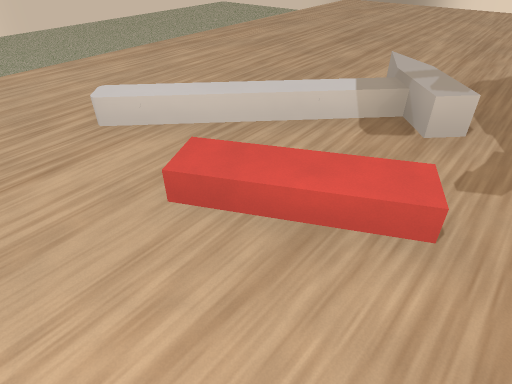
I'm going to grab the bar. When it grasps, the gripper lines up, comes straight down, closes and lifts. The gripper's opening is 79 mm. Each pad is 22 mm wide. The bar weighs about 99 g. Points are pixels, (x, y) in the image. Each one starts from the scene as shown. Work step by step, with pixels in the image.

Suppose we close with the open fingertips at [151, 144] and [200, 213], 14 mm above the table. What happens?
Way in: clear.
The fingers overlap it by 6 mm from their tips.
They meet a corner or a slope.
That's too steep for friction to hold.
Answer: It slips out as the fingers close.

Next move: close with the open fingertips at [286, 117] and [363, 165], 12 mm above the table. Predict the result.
Way in: a finger hits the bar at [359, 156].
Answer: A finger hits the bar on the way in.

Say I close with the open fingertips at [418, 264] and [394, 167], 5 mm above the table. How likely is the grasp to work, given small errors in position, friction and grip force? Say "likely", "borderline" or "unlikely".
Way in: clear.
The fingers overlap it by 16 mm from their tips.
Width at the pads: 40 mm
Once gripped, the pads press on it head-on.
Weight: about 99 g
Center of mass: [298, 183], 55 mm horizontally from the middle of where it's gripped
The pads can hold that.
Answer: likely
